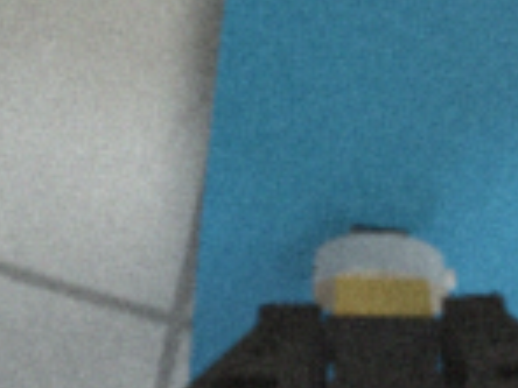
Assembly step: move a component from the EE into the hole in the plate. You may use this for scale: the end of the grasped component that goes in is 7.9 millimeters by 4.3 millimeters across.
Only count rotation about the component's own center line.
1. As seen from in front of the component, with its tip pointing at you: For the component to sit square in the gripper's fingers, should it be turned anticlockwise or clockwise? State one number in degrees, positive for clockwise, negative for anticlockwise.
6
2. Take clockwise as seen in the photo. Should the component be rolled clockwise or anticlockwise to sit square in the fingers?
anticlockwise
